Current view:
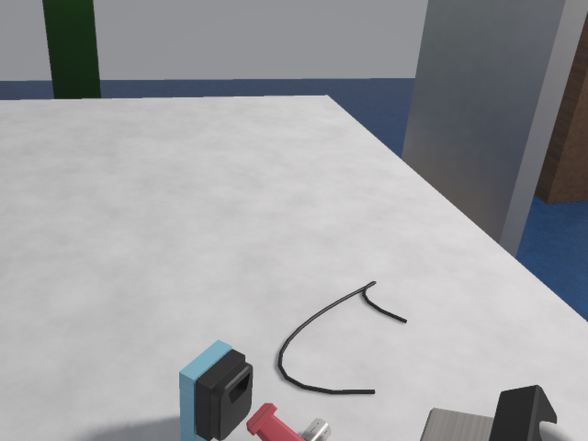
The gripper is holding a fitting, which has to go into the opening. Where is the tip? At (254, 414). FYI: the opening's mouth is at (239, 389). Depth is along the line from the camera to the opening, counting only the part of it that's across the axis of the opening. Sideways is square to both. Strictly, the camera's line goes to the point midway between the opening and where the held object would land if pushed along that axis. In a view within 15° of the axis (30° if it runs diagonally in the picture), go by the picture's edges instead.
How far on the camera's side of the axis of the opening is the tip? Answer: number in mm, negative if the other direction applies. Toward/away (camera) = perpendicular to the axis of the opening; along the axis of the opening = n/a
7.1

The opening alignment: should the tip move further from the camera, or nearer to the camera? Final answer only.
Further

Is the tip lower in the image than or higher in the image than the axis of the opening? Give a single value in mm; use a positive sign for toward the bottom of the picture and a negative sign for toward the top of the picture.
9.6

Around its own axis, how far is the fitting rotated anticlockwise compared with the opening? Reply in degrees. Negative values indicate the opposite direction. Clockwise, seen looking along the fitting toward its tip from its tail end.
21

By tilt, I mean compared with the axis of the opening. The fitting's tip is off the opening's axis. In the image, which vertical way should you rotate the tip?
Down

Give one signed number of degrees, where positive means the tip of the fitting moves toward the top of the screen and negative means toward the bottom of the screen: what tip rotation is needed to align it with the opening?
-16

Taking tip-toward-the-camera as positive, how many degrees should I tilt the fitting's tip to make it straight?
-18 degrees

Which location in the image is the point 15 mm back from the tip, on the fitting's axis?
(270, 430)

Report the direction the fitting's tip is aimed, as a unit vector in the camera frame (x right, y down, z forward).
[-0.74, -0.64, 0.23]

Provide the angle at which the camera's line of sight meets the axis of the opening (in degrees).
66 deg

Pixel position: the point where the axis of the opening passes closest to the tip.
(264, 402)

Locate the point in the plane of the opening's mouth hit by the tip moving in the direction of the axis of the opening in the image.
(229, 400)

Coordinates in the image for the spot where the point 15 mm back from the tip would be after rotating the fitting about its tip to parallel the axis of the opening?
(273, 424)

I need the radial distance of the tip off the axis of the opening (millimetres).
11.9 mm
